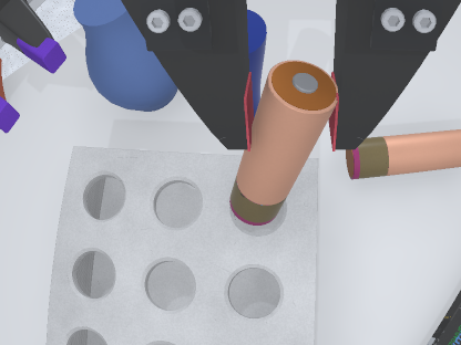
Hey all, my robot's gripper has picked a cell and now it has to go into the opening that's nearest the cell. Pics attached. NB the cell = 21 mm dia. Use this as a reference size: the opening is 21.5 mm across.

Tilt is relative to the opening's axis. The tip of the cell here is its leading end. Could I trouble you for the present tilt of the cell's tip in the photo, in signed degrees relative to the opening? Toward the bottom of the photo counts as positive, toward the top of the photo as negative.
+16°
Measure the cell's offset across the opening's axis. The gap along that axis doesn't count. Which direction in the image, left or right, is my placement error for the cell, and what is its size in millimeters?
Left, 1 mm
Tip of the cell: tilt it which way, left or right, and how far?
14° to the right
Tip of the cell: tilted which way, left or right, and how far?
14° to the left
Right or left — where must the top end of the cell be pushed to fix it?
It must be pushed to the left.
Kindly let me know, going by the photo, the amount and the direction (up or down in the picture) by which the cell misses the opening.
Up, 1 mm
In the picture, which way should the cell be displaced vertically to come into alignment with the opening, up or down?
Down
